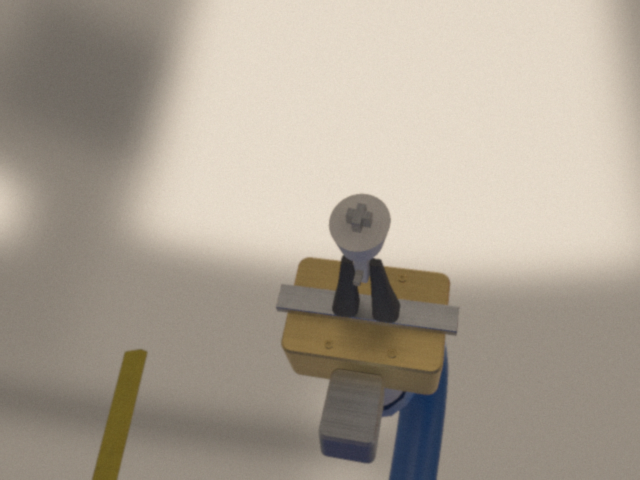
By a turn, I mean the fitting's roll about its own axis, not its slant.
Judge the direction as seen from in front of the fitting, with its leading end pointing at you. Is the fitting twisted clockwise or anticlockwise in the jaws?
clockwise
